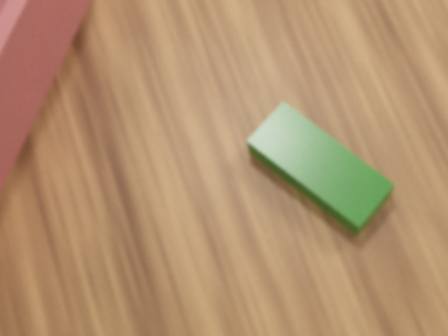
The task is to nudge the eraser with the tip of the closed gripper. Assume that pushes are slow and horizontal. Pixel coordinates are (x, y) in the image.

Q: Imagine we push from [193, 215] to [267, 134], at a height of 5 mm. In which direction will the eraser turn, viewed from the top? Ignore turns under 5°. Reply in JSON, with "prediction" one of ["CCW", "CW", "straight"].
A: {"prediction": "CW"}
